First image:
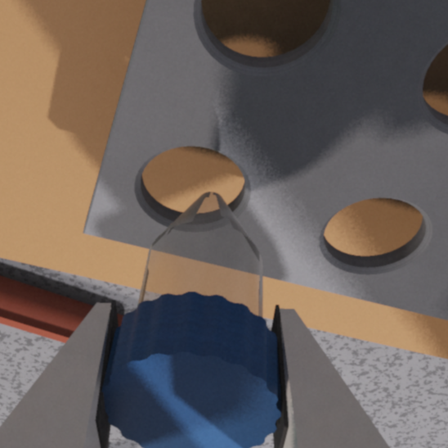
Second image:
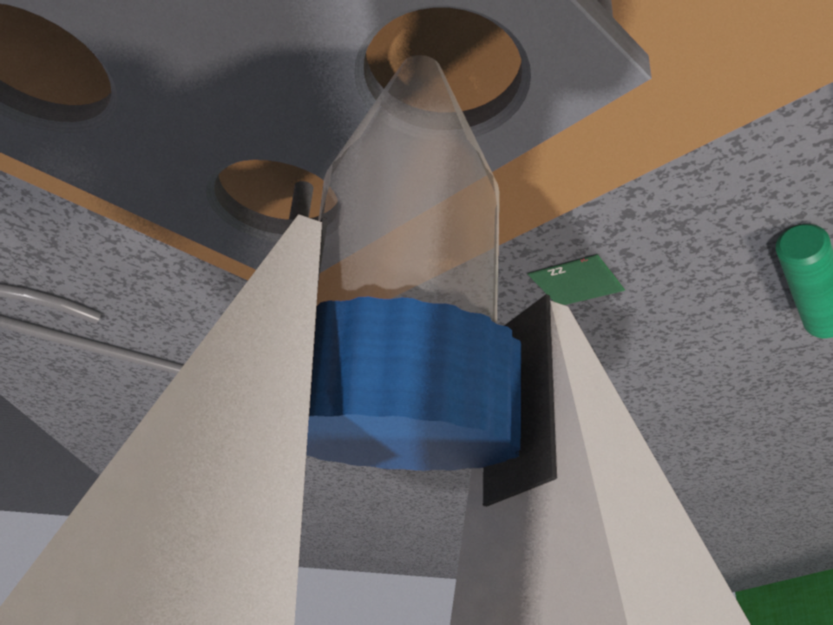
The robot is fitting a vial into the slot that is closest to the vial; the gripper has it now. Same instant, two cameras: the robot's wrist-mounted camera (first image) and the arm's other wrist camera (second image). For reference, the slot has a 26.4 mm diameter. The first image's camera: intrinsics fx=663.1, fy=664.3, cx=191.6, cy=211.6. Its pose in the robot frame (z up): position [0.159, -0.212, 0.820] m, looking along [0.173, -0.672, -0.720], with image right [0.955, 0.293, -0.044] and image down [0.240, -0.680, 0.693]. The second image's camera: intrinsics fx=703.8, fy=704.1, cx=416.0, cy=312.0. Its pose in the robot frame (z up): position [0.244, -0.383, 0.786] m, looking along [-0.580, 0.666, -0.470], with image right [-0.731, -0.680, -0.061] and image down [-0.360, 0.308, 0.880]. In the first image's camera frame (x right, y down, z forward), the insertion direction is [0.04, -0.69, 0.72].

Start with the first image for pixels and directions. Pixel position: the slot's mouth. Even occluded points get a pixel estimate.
[192, 191]
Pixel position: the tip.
[211, 202]
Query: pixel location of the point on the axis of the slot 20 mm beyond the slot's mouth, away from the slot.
[188, 250]
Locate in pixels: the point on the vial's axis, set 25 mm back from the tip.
[204, 271]
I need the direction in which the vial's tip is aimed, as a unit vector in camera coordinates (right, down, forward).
[0.08, -0.63, 0.78]
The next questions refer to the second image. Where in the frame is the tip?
[420, 69]
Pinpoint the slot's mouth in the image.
[442, 80]
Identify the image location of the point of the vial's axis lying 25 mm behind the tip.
[410, 204]
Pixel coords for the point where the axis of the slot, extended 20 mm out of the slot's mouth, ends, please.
[436, 176]
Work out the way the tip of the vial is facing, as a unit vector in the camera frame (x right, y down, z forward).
[0.06, -0.92, 0.38]
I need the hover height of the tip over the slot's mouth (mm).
1.7
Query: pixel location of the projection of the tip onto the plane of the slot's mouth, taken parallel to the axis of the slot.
[421, 62]
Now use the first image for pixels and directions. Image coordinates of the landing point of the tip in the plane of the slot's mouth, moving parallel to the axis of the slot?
[211, 197]
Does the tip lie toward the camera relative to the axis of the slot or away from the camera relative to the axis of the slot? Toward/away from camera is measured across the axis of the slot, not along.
away
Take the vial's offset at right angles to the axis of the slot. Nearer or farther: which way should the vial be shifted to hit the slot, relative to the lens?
Nearer
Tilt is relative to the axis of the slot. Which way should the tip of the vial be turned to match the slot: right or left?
Left
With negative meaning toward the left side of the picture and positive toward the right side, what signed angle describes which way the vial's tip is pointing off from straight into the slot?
+2°
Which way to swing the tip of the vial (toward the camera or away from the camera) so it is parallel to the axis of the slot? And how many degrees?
5 degrees toward
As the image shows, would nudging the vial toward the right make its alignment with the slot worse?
Yes
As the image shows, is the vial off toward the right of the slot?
Yes
